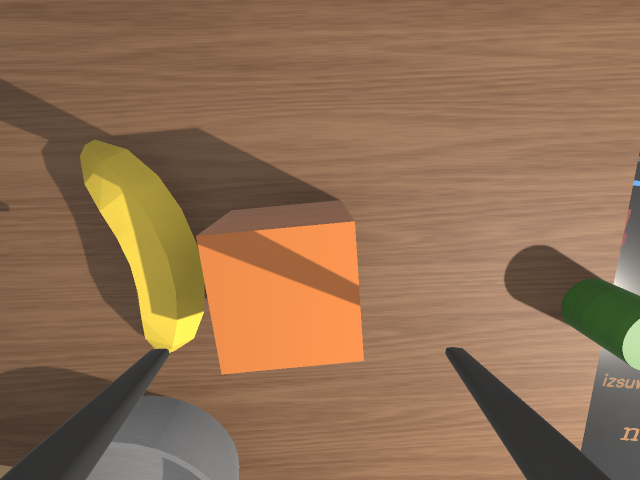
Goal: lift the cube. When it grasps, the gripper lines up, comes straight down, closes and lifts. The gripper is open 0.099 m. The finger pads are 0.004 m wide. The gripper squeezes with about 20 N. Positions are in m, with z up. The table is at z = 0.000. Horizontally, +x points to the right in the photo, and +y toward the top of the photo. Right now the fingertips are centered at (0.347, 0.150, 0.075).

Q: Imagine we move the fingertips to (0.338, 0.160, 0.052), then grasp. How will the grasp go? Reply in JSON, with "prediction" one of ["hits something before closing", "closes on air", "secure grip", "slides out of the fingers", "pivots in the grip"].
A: {"prediction": "secure grip"}

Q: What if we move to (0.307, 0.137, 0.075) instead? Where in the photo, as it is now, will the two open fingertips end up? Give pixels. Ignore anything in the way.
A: (60, 386) and (334, 384)
